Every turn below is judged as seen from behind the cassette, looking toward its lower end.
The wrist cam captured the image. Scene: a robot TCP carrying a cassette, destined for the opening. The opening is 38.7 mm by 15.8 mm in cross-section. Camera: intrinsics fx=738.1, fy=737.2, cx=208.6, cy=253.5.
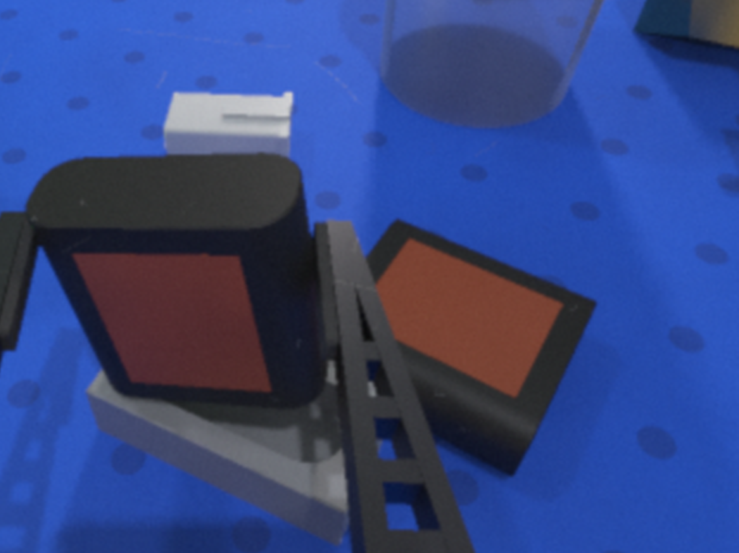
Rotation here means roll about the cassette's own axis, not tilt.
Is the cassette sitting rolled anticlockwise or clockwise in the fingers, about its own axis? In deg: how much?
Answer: Clockwise, 11.5°

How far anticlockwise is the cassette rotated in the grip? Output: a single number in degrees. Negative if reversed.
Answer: -11.5
